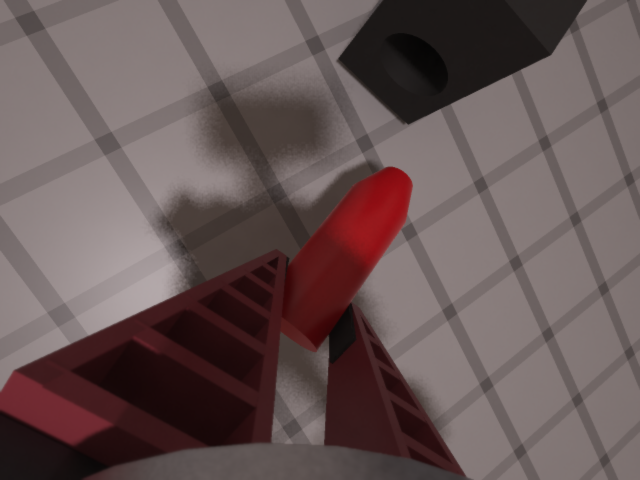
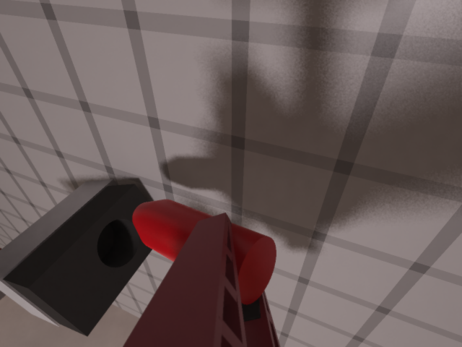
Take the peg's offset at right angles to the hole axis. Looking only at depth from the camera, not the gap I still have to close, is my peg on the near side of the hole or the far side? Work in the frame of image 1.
It's on the far side.
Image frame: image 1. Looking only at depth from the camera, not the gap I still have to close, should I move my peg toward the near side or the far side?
Toward the near side.
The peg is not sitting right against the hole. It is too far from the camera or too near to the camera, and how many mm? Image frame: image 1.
Too far from the camera, by 8.8 mm.
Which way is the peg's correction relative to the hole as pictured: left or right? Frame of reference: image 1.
Left
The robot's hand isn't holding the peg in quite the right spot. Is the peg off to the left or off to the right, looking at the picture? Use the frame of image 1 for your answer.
It's off to the right.
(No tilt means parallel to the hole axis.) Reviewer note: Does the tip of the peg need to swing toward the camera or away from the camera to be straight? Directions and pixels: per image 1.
The tip needs to swing 15° toward the camera.
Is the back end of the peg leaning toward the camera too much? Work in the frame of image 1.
Yes
